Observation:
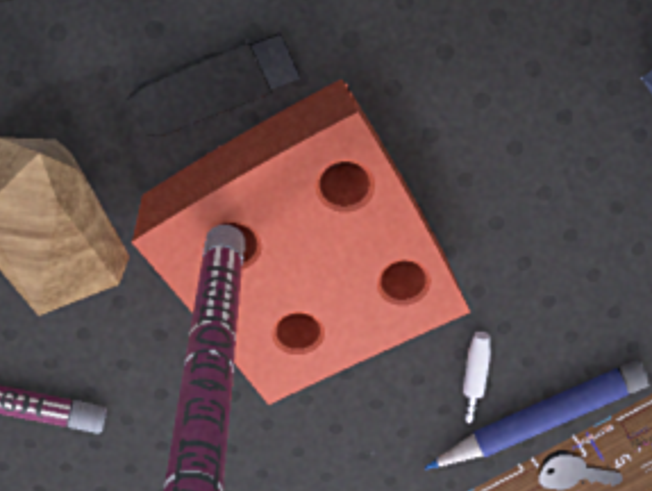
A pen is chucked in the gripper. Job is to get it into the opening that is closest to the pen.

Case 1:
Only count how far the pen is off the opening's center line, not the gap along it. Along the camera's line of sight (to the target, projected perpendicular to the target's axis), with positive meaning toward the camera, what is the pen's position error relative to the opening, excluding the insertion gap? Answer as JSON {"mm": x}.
{"mm": 3}

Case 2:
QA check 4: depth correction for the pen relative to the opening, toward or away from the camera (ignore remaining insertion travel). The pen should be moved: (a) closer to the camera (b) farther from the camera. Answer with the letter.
b

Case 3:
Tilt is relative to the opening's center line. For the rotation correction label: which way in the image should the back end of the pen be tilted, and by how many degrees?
Right, 3°

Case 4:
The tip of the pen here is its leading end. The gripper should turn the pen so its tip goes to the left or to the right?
So the tip goes to the left.
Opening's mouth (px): (232, 246)
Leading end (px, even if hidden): (224, 240)
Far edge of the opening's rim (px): (232, 267)
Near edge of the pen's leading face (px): (224, 226)
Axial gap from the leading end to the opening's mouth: 2 mm
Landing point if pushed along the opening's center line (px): (225, 237)
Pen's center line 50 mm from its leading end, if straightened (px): (223, 346)
